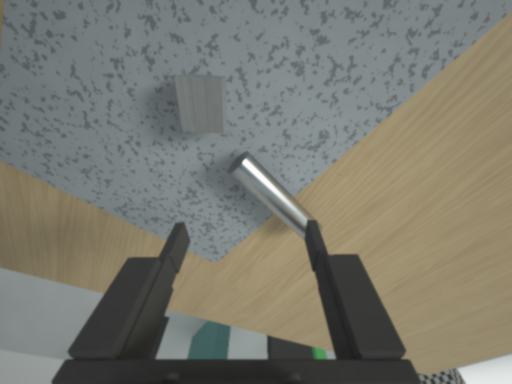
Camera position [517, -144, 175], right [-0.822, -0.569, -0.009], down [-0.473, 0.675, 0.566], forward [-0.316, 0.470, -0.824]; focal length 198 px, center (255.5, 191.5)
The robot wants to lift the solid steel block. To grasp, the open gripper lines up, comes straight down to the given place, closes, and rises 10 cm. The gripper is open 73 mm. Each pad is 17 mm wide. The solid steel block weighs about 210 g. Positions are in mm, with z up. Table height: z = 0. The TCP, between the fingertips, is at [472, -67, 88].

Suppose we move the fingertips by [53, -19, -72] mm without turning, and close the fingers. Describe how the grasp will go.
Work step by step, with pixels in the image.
Open fingertips: [162, 123] and [254, 120]
Their height above the table: 15 mm
Way in: clear.
The fingers overlap it by 8 mm from their tips.
Width at the pads: 31 mm
Once gripped, the pads press on it head-on.
Weight: about 210 g
Center of mass: [204, 103], 13 mm horizontally from the middle of where it's gripped
The pads can hold that.
Answer: It's held firmly, and lifts cleanly.

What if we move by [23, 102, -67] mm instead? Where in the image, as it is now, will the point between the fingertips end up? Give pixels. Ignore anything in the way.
[181, 231]

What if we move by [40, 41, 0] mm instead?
[161, 241]
